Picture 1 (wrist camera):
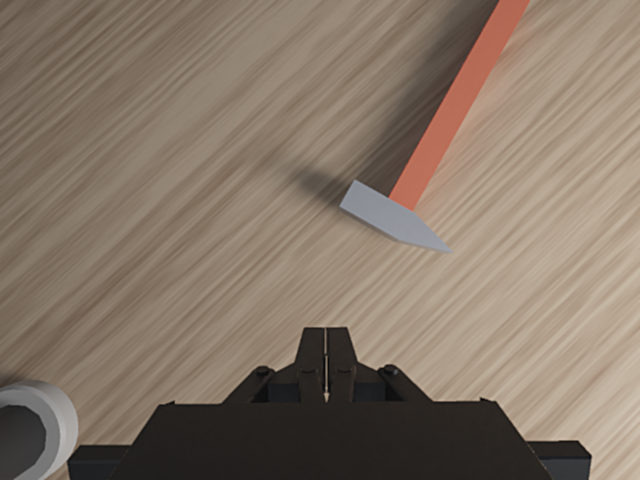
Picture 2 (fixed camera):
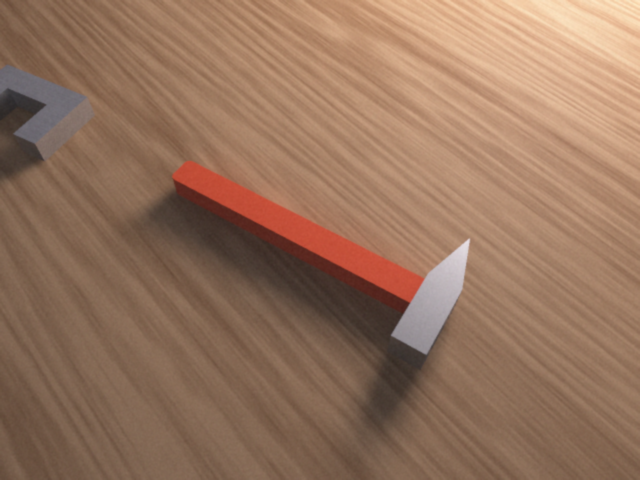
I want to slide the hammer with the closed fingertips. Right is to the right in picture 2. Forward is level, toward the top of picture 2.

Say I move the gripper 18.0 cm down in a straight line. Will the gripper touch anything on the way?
No
